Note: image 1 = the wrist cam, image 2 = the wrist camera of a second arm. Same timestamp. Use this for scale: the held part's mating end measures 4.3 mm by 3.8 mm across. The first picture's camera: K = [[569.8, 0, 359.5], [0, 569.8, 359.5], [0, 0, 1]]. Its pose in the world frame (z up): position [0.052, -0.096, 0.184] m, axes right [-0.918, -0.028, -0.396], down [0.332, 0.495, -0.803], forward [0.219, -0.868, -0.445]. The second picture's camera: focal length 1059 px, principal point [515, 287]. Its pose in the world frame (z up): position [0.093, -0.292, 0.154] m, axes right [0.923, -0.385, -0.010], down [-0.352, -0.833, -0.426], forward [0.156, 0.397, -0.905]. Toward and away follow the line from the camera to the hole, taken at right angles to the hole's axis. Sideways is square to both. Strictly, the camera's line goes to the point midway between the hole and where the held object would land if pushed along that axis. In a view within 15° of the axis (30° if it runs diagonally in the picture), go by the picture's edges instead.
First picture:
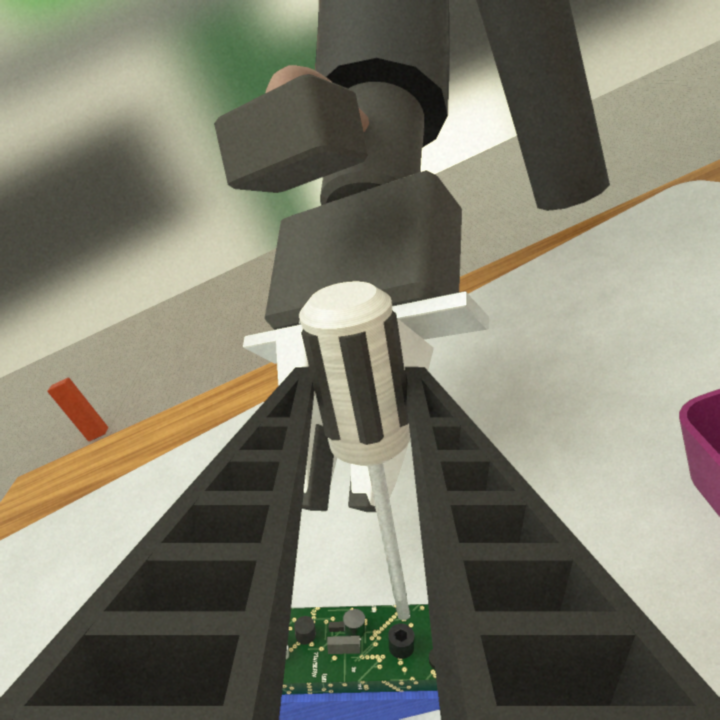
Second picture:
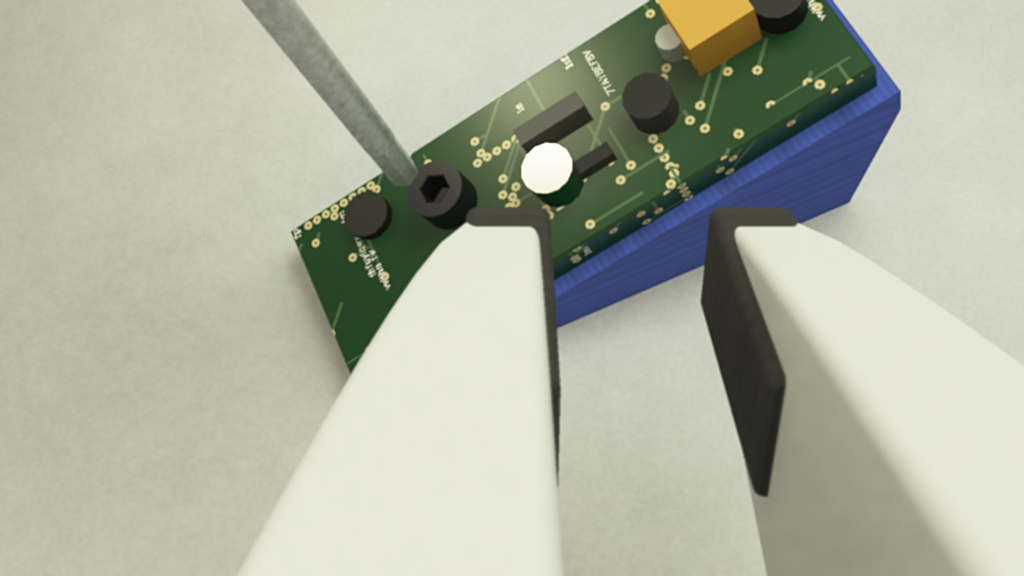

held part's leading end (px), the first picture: [404, 615]
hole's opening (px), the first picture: [401, 635]
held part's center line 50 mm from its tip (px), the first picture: [382, 500]
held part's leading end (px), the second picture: [404, 174]
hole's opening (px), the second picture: [434, 188]
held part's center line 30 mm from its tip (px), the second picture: [315, 59]
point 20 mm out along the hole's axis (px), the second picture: [370, 134]
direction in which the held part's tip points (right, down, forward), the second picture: [0.23, 0.32, 0.92]
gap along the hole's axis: 8.8 mm
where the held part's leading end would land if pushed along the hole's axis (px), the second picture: [430, 195]
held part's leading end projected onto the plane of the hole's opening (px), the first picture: [404, 632]
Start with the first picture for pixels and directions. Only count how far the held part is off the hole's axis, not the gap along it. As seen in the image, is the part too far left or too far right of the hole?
Too far right
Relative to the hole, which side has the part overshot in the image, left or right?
Right
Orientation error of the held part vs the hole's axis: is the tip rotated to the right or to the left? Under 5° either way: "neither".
right
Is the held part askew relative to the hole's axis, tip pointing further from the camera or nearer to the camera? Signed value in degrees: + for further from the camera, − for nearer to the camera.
1
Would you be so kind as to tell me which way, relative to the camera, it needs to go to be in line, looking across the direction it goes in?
Toward the camera
